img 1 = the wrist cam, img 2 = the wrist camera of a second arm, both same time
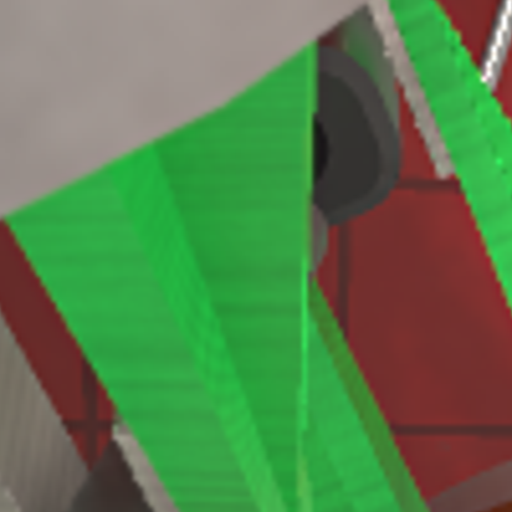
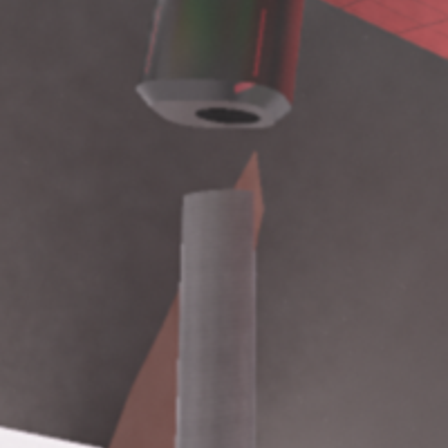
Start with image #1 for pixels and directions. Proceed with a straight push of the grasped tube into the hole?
No. Tilt the grasped tube's rear end 7 deg right, pivoting on its tip. Move the grasped tube 0.11 cm left and 0.51 cm towards the camera. Then guide it straight in.
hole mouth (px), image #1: [286, 149]
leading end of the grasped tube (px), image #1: [286, 232]
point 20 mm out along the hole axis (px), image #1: [278, 206]
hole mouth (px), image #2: [228, 116]
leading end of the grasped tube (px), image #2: [219, 195]
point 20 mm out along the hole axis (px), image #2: [205, 272]
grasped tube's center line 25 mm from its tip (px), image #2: [216, 422]
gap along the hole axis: 1.13 cm
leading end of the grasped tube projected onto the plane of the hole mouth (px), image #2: [232, 106]
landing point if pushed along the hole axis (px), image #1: [290, 199]
